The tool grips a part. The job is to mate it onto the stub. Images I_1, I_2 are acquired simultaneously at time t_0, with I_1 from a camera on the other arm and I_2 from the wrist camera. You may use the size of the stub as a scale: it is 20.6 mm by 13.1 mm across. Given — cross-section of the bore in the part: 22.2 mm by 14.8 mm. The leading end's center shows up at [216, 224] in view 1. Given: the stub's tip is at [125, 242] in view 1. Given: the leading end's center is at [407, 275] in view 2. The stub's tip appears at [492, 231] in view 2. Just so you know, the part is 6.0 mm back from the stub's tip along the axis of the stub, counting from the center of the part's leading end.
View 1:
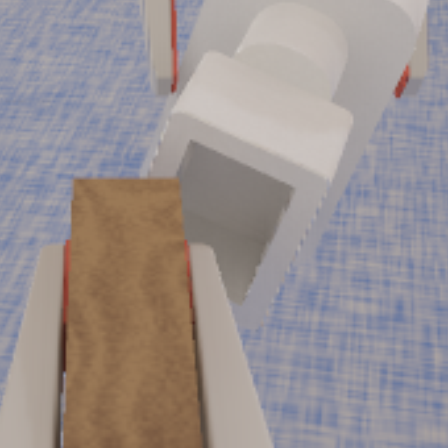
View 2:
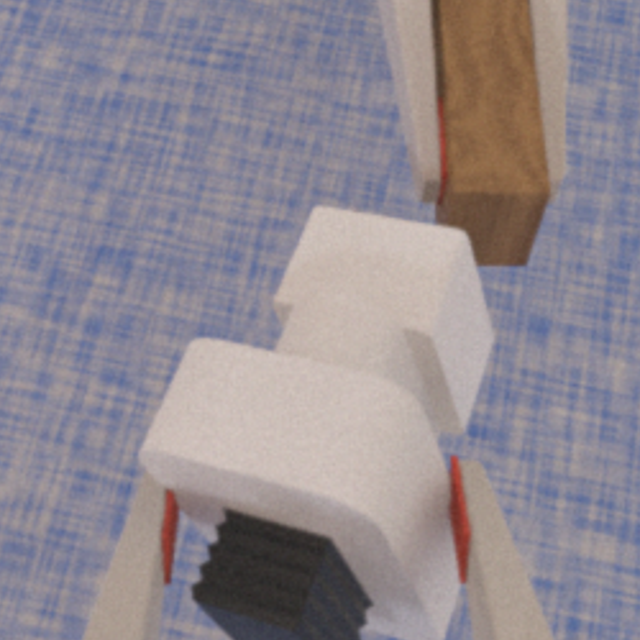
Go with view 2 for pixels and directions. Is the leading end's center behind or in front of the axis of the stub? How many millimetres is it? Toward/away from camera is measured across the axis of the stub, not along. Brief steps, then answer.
View 2: leading end at [407, 275], stub at [492, 231]
View 1: leading end at [216, 224], stub at [125, 242]
Let g be the gap along the axis, d the offset away from view 2's camera, and s the offset to the right in view 2
s ≈ -12.3 mm
In view 2 it looks 5.1 mm out along the axis: 0.87 g + 0.5 d + 0.02 s = 5.1
In view 1 it looks 2.1 mm out along the axis: 0.65 g - 0.75 d + 0.13 s = 2.1
Solving: g = 6.0 mm, d = 0.3 mm
Answer: behind, 0.3 mm
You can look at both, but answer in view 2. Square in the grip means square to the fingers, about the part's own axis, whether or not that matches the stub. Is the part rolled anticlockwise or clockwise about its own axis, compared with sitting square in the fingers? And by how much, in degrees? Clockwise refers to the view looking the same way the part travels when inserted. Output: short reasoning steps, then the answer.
Across its leading end, its midline runs from [336, 261] to [482, 289]
Square in the fingers, that would run from [334, 250] to [482, 300]
So it's rolled about 16° anticlockwise
Answer: anticlockwise, 16°
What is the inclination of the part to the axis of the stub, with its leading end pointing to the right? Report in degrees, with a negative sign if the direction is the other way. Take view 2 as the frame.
+20
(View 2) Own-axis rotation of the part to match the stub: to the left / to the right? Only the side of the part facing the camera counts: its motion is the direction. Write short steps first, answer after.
Across its leading end, its midline runs from [336, 261] to [482, 289]
Matched to the stub, that would run from [334, 250] to [482, 300]
So it's rolled about 16° to the left
Answer: right
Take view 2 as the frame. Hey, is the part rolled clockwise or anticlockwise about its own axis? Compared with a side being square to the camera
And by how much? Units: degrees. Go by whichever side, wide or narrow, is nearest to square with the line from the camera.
anticlockwise, 21°
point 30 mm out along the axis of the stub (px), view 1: [122, 108]
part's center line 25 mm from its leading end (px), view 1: [263, 124]
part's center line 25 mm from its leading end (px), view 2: [348, 434]
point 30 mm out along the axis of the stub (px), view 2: [510, 431]
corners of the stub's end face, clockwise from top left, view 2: [454, 192], [551, 192], [526, 265], [438, 265]
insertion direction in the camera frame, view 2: [-0.01, -0.85, 0.52]
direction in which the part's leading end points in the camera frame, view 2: [0.34, -0.80, 0.49]
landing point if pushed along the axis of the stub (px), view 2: [405, 238]
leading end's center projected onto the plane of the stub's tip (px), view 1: [220, 255]
